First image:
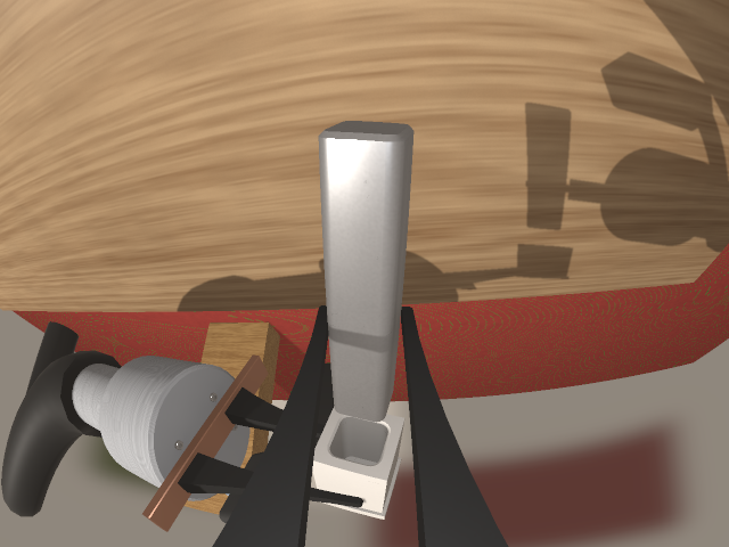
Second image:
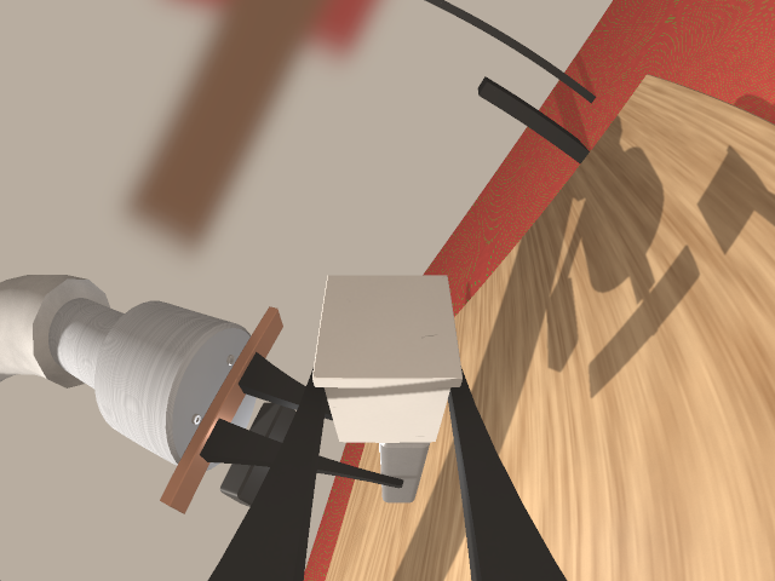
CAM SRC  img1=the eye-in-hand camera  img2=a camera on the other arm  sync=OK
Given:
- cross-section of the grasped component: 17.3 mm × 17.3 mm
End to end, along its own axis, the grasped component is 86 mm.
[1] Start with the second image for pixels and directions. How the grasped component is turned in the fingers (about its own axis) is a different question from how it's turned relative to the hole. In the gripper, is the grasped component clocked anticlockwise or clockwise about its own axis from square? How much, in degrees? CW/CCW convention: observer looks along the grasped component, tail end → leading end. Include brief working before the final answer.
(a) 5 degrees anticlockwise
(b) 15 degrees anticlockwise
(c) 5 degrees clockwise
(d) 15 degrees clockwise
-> Across its leading end, its midline runs from (383, 423) to (427, 423)
Square in the fingers, that would run from (383, 418) to (426, 428)
So it's rolled about 15° clockwise
Final answer: d

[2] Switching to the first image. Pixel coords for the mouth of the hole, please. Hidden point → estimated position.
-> (359, 438)

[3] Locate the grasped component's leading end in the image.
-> (364, 399)

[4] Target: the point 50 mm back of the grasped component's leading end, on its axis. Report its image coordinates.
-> (366, 275)

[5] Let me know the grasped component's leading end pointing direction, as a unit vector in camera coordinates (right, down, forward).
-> [-0.01, 0.84, 0.54]

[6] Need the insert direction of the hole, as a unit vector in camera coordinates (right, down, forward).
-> [-0.01, 0.84, 0.54]

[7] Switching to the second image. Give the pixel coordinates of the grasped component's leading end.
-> (405, 423)

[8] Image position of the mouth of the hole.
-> (387, 401)

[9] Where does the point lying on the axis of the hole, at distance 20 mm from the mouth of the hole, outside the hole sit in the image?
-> (387, 427)

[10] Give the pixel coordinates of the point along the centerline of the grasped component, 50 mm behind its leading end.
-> (400, 468)

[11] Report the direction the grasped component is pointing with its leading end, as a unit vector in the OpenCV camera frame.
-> [0.00, -0.70, -0.71]

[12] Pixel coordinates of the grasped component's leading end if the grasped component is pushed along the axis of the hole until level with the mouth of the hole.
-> (407, 401)

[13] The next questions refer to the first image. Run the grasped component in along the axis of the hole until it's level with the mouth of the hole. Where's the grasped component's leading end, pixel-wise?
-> (364, 426)

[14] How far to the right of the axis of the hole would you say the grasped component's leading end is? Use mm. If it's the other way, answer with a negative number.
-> +1.6

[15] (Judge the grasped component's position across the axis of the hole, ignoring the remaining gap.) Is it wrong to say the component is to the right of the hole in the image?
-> No
